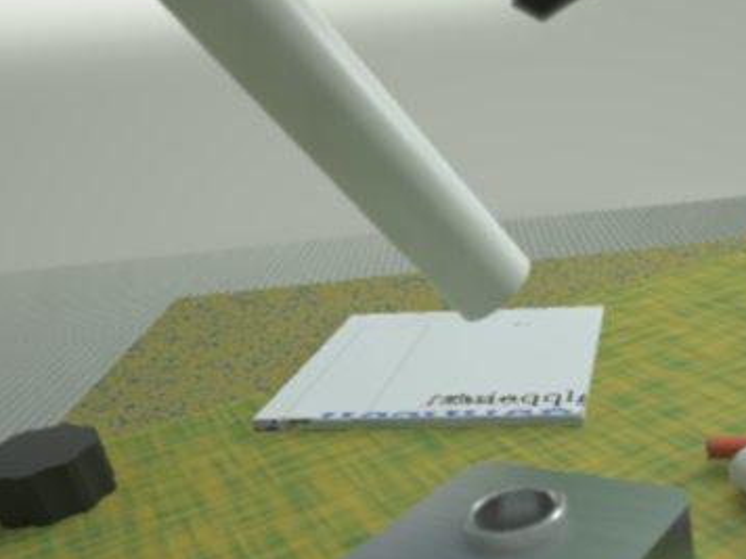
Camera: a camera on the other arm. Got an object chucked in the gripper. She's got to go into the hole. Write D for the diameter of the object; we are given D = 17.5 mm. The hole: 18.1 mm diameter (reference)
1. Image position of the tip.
[495, 289]
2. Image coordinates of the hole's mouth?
[513, 507]
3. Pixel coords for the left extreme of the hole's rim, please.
[472, 516]
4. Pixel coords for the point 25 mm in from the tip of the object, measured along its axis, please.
[409, 193]
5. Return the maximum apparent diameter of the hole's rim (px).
84 px
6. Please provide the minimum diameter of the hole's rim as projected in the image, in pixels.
39 px
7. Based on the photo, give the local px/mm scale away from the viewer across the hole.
2.2
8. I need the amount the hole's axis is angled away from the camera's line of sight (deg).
62 deg
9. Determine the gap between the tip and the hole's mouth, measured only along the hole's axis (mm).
44.3 mm
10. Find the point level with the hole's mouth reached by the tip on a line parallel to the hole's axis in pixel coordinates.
[536, 480]
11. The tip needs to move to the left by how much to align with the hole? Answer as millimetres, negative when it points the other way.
6.3
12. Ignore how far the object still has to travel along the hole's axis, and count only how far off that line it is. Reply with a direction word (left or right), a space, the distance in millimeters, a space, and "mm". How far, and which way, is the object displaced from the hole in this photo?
right 6.3 mm
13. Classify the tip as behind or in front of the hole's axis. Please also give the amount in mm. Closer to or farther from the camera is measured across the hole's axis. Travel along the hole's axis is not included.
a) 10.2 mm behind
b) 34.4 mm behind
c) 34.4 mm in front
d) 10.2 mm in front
a
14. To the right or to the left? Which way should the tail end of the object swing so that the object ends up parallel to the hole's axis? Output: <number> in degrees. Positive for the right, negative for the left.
28
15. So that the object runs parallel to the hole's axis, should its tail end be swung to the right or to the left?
right
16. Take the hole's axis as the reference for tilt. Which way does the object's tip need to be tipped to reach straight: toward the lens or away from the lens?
Toward the lens, by 13°.
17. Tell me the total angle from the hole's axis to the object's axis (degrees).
31 deg
